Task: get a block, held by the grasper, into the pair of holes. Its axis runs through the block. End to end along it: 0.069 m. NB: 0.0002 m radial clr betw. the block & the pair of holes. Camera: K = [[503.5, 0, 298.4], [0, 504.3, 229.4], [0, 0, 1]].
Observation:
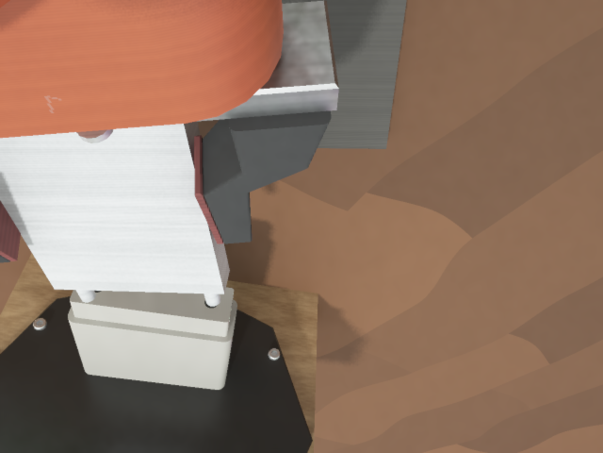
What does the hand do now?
Tilt the block's tail end 11° right and 8° towards the camera, pivoting on its tip. Move the block 1.3 mm right and 12.1 mm away from the camera. Then push it straight in.
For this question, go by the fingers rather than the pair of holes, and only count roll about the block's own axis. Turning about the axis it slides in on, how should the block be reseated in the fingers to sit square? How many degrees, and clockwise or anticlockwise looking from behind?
8 degrees anticlockwise
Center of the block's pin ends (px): (151, 299)
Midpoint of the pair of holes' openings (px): (155, 294)
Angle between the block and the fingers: 23°
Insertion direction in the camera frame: [-0.18, 0.64, 0.75]
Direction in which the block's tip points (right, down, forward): [0.05, 0.71, 0.70]
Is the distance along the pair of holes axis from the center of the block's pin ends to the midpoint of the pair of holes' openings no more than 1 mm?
No
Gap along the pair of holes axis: 16.1 mm
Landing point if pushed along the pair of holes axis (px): (153, 327)
